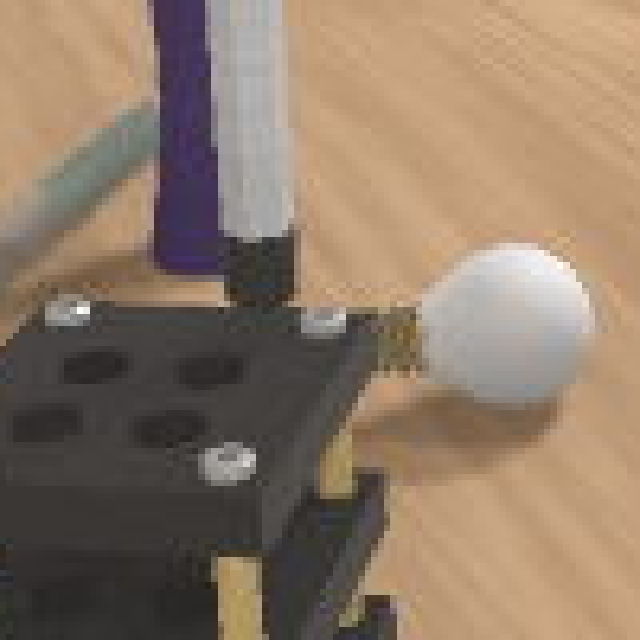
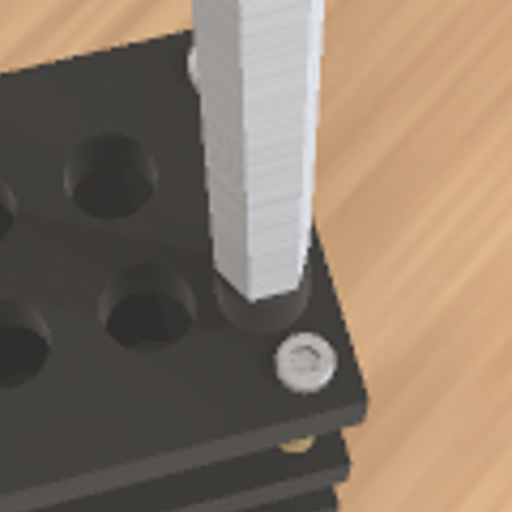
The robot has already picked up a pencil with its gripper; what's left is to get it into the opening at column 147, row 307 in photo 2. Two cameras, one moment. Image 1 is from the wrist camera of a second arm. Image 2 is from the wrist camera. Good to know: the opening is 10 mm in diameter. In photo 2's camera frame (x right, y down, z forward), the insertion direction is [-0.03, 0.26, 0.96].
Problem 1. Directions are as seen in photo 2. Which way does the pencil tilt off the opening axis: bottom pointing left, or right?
right

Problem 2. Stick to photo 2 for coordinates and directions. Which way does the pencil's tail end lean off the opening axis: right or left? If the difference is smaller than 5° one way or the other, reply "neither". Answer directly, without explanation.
neither

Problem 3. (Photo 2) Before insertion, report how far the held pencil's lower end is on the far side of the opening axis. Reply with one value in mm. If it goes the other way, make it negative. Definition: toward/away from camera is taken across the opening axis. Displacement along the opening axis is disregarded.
-0.4

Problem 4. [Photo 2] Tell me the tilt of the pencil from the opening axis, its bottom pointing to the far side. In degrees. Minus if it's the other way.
2

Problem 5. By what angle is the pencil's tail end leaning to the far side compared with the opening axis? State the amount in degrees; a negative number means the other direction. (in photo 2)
-2

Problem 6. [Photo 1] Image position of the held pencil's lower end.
(262, 299)

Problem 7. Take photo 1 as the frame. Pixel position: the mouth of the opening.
(211, 371)

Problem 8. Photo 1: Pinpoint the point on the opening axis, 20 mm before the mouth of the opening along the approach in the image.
(198, 222)

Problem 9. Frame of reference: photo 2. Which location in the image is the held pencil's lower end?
(262, 292)

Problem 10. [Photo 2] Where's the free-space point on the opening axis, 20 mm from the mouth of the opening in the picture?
(139, 227)

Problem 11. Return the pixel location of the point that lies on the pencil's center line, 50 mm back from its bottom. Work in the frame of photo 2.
(259, 62)

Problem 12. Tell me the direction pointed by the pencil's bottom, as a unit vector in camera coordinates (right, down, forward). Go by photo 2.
[0.00, 0.22, 0.98]

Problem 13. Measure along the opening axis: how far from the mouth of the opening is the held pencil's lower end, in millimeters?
4.8 mm

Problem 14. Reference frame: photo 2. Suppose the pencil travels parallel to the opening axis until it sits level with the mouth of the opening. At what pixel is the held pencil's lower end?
(261, 310)

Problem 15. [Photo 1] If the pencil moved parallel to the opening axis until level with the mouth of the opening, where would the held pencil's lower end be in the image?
(265, 333)
